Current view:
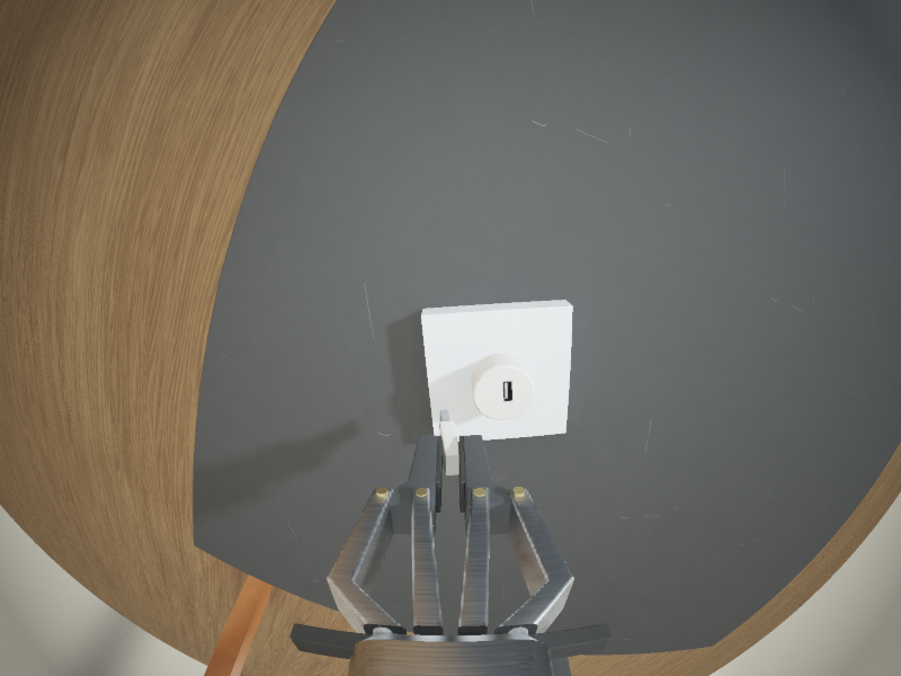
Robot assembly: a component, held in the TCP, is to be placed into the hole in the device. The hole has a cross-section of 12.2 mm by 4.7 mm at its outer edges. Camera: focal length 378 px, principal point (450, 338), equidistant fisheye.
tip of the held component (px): (444, 418)
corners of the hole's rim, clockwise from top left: (503, 381), (512, 381), (512, 400), (503, 401)
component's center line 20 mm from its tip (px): (448, 442)
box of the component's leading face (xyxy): [439, 409, 448, 426]
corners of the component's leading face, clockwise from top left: (439, 409), (448, 409), (448, 426), (440, 426)
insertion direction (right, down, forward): [0.01, -0.34, 0.94]
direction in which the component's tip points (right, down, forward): [-0.12, -0.44, 0.89]
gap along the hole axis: 4.6 mm
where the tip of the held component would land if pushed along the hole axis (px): (444, 414)
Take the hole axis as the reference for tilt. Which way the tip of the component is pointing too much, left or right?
It points too much to the left.
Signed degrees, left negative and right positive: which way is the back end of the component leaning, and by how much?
+7°
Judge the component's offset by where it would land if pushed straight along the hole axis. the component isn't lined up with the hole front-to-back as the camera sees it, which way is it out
back, away from the camera
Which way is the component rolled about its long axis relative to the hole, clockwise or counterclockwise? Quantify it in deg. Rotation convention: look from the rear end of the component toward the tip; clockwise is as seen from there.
4° clockwise
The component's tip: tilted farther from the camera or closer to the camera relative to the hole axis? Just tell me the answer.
closer
